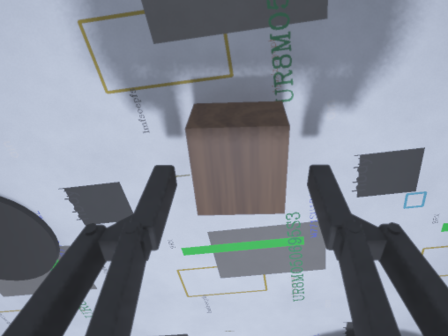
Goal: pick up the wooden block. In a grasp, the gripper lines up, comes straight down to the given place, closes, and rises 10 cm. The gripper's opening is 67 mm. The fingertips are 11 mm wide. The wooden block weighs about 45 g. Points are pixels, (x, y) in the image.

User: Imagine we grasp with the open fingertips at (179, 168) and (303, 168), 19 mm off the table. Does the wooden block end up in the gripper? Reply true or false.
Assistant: true
